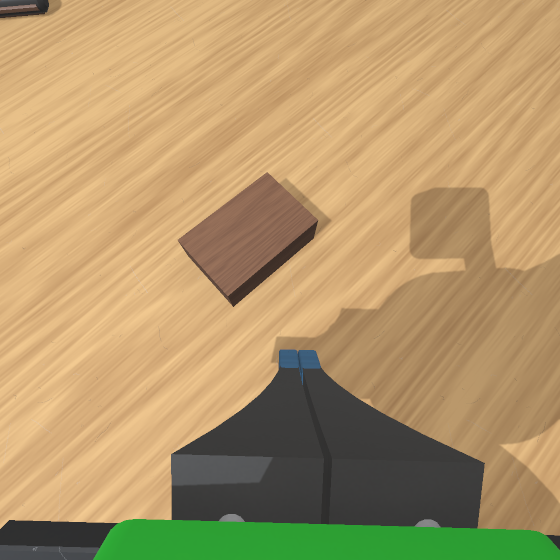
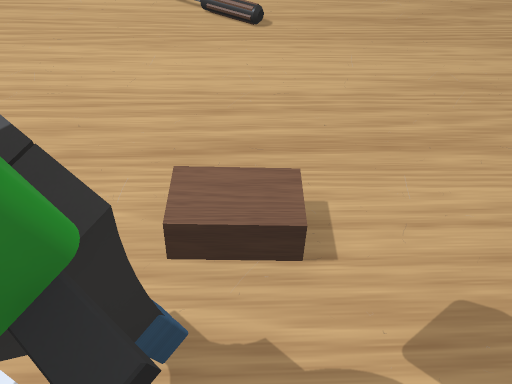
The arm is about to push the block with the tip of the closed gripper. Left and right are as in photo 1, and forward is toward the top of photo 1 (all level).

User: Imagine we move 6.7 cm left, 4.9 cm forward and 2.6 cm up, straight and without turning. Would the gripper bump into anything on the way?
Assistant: No

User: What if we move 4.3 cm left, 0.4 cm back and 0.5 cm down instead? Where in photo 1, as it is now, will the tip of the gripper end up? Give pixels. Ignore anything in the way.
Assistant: (210, 373)

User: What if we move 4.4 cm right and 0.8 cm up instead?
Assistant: (391, 362)
